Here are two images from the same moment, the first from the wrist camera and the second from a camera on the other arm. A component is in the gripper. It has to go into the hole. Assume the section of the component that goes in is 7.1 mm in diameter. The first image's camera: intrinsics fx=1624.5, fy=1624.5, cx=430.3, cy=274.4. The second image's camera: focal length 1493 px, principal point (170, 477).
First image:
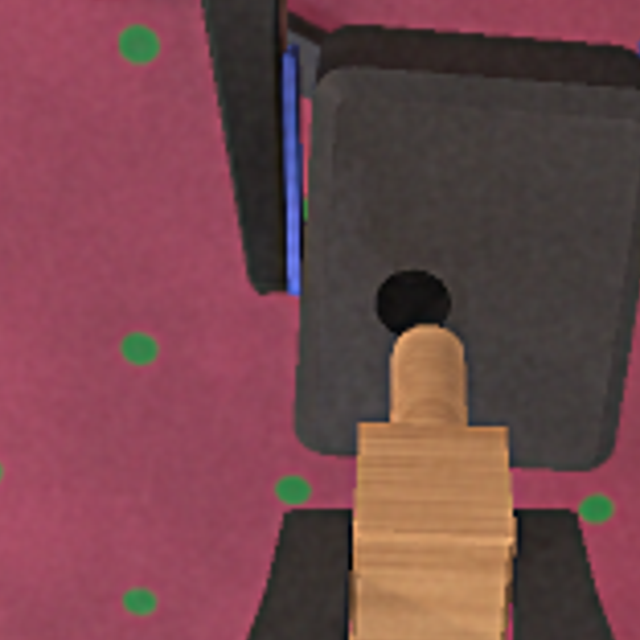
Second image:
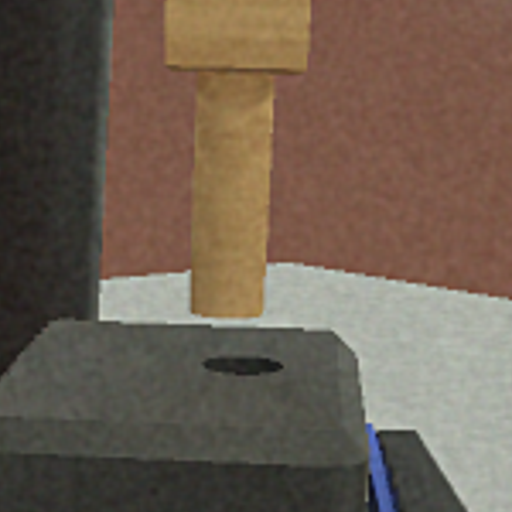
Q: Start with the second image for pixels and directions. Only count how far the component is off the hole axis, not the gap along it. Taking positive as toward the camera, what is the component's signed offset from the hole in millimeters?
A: -4 mm
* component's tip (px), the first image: (428, 357)
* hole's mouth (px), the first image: (412, 304)
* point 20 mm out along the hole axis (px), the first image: (413, 405)
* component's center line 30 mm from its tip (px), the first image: (429, 535)
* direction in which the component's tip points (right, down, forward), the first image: [-0.01, -0.44, 0.90]
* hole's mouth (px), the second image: (242, 365)
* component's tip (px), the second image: (226, 311)
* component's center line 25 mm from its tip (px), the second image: (237, 38)
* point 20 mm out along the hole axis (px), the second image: (250, 147)
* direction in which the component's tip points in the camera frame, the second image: [-0.03, 0.95, 0.30]
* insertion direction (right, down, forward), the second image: [-0.02, 0.95, 0.30]
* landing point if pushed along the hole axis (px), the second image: (224, 355)
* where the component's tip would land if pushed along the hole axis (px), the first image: (427, 336)
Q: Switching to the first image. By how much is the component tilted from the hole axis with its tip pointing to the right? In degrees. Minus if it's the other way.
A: 0.5
